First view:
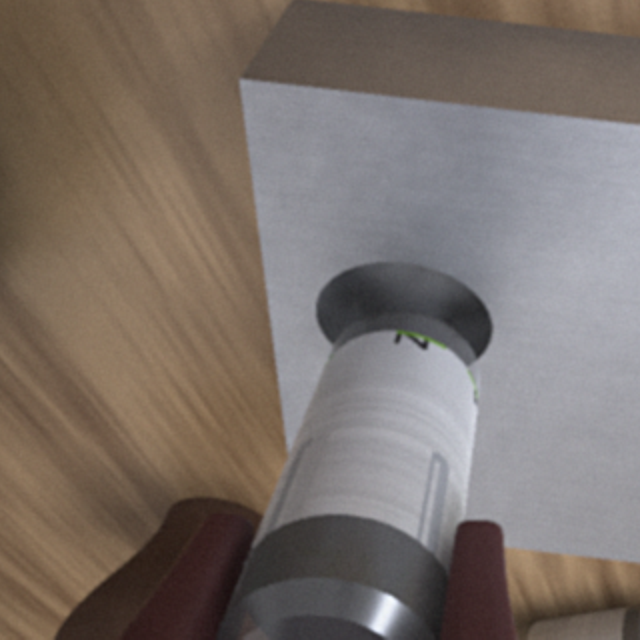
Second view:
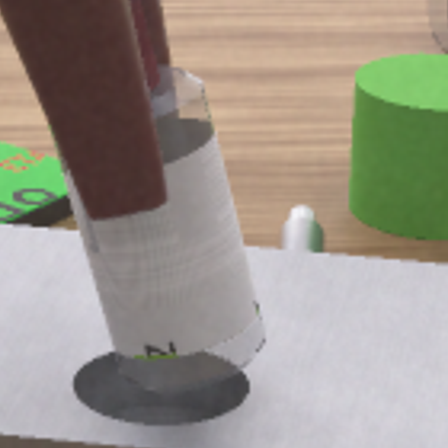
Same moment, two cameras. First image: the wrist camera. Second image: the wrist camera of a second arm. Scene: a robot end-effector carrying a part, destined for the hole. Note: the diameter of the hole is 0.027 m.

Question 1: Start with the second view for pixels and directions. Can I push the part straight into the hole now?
Not yet. Tilt the part's tail end 15° right and 3° towards the camera, pivoting on its leading end. Shift the part 5 mm left. Then push it straight in.
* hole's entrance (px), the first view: x=404, y=323
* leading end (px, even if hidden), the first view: x=406, y=365
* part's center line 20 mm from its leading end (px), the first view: x=377, y=479
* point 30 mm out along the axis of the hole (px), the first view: x=353, y=541
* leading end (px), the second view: x=196, y=363
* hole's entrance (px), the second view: x=161, y=384
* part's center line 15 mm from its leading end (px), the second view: x=171, y=272
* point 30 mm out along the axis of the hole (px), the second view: x=162, y=198
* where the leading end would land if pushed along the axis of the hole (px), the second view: x=196, y=384
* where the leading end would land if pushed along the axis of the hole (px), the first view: x=410, y=345
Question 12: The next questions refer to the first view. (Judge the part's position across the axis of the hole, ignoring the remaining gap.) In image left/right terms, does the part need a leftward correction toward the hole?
Yes
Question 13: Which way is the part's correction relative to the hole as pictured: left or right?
Left
